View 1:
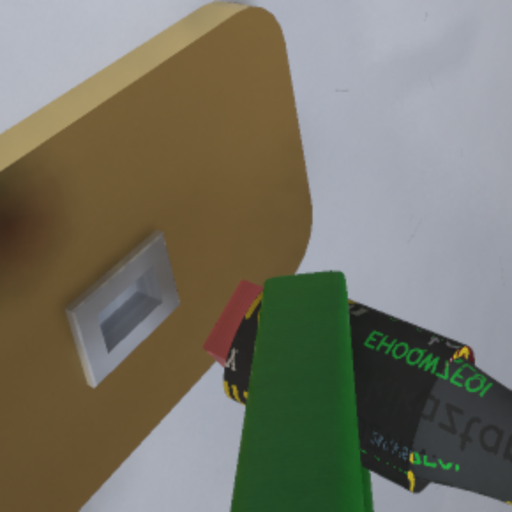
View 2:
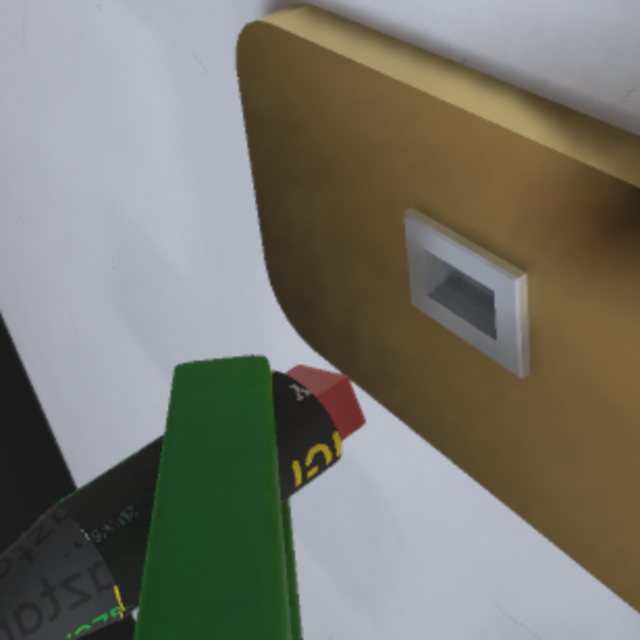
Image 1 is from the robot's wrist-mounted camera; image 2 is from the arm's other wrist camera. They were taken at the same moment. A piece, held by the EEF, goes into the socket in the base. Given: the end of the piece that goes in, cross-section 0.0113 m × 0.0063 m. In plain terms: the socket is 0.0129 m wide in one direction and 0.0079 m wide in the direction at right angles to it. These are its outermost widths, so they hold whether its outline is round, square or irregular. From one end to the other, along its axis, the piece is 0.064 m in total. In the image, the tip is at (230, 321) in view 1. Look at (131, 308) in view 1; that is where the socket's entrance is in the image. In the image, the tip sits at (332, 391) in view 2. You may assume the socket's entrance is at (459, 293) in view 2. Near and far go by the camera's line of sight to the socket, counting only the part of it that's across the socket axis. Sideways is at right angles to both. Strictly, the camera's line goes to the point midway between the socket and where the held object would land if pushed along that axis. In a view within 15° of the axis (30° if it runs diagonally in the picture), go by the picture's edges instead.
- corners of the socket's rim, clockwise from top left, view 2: (423, 248), (494, 291), (496, 341), (427, 295)
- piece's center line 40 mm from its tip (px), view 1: (469, 429)
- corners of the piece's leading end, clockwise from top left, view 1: (240, 280), (257, 298), (220, 363), (202, 346)
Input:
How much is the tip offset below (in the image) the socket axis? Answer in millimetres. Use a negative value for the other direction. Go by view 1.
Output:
-4.0
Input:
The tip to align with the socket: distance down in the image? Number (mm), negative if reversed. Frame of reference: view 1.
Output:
4.0
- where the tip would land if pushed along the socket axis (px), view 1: (131, 280)
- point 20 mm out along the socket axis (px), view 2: (342, 365)
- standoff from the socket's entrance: 21.0 mm
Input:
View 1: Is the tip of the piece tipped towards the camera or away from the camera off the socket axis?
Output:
away
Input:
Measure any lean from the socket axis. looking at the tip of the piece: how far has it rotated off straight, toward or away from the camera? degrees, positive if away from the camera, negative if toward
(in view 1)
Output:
+2°
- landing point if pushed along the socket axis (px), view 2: (452, 316)
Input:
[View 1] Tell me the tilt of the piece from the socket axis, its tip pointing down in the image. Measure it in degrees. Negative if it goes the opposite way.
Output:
-1
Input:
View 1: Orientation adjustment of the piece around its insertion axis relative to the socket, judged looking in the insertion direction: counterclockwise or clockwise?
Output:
clockwise
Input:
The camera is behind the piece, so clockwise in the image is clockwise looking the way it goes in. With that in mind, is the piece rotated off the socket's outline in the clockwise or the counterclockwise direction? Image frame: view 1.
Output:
It's rotated off in the counterclockwise direction.
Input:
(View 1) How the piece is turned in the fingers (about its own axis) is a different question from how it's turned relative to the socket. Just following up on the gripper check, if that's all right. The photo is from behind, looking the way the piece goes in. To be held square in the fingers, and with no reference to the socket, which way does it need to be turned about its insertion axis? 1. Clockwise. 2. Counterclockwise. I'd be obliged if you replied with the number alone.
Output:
1
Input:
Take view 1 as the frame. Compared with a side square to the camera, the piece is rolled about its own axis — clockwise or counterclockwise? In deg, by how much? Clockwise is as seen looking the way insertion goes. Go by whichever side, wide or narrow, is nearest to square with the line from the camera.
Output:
clockwise, 12°
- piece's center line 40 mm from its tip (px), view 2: (54, 582)
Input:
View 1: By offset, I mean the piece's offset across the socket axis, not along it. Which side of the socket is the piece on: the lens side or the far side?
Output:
the lens side
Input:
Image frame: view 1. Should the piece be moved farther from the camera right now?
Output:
Yes
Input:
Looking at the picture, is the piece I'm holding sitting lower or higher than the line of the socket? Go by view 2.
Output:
lower
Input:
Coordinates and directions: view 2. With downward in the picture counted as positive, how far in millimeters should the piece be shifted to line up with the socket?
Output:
-2.0 mm
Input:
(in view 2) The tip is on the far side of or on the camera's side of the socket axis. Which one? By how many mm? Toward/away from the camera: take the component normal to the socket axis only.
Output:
far side, 4.4 mm
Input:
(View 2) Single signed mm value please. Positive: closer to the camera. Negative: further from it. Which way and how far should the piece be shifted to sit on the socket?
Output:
4.4
